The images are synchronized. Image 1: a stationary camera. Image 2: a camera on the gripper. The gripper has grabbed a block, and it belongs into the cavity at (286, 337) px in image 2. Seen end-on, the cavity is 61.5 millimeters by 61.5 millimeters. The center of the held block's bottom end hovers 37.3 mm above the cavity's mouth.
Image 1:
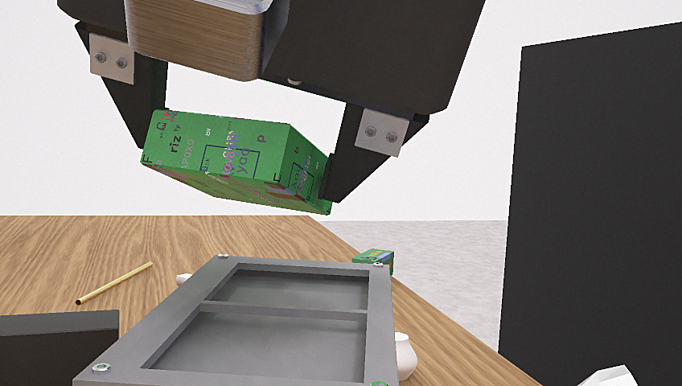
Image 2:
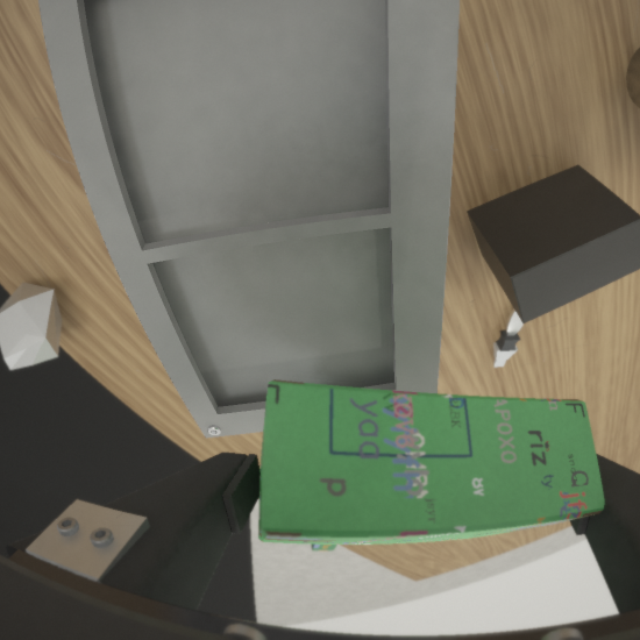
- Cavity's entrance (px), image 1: (295, 283)
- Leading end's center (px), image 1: (240, 191)
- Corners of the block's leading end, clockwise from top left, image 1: (142, 165), (275, 184), (327, 215), (214, 197)
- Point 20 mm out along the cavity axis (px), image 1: (296, 236)
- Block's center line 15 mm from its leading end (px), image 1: (248, 157)
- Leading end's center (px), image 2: (396, 438)
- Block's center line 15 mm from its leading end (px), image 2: (400, 503)
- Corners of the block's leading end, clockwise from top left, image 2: (274, 379), (578, 399), (457, 464), (264, 457)
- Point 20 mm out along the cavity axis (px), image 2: (287, 392)
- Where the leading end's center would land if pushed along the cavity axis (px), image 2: (371, 327)
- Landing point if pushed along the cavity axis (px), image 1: (238, 279)
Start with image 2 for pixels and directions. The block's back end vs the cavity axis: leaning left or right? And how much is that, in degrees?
Left, 8°
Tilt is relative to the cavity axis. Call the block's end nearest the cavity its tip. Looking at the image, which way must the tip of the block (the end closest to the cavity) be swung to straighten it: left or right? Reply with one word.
left
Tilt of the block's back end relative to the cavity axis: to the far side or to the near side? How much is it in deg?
Far side, 18°
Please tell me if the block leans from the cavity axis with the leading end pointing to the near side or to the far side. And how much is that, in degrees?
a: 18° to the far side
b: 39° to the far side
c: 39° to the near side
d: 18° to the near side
d
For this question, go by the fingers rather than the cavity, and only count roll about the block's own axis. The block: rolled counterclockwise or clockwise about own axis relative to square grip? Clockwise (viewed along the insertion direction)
Clockwise
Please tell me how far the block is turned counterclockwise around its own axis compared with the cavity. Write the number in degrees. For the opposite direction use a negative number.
-17
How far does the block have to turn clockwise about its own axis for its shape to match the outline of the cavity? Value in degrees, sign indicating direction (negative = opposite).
-17
